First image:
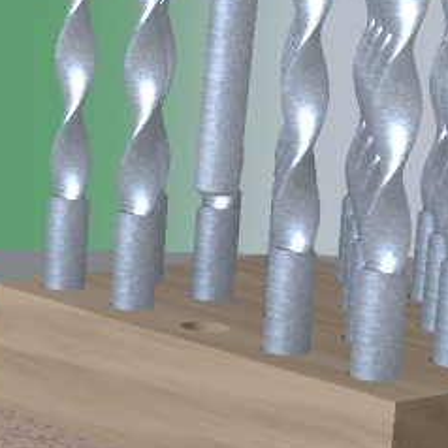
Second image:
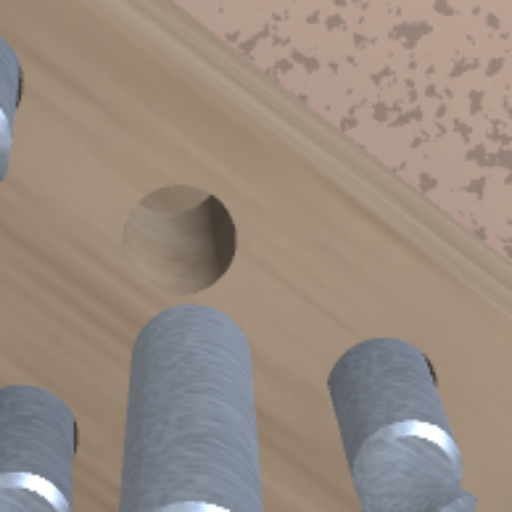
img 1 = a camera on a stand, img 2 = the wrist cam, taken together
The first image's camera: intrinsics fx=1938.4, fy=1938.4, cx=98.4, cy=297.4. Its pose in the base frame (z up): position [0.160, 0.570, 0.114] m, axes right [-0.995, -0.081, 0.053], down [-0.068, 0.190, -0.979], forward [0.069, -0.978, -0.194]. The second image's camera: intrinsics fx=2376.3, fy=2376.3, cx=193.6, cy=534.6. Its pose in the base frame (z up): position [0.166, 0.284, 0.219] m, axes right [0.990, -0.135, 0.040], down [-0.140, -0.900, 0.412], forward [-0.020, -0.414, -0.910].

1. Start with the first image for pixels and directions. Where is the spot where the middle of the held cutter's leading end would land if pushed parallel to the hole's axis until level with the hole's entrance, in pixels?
[206, 326]
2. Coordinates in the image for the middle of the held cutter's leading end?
[215, 192]
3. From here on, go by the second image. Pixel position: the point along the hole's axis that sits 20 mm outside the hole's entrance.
[189, 326]
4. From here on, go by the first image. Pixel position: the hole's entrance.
[205, 326]
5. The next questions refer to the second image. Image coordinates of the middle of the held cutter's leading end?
[191, 358]
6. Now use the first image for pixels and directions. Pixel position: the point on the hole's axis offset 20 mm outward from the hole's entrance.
[212, 217]
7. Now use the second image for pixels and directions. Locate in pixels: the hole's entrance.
[179, 240]
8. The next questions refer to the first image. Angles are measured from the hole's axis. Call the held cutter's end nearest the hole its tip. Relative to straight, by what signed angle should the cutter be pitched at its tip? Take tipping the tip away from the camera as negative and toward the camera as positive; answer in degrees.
+4°
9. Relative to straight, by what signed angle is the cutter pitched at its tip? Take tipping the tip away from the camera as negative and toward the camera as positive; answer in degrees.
-4°
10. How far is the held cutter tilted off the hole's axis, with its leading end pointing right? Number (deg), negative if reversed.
-2
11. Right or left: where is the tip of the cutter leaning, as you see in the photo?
left
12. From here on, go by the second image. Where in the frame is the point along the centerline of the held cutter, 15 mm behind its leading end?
[191, 428]
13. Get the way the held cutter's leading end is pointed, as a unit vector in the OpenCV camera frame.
[0.00, -0.36, 0.93]
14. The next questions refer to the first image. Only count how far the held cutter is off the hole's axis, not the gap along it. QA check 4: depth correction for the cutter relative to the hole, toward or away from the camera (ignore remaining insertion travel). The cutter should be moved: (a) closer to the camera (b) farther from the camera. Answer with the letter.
a
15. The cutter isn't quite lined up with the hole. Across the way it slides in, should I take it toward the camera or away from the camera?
toward
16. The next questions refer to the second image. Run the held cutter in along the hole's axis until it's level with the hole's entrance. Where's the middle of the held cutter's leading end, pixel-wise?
[179, 250]
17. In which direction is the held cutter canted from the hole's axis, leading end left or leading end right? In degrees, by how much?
2° right
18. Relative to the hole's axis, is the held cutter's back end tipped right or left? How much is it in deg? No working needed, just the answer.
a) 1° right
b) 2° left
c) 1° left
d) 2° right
b
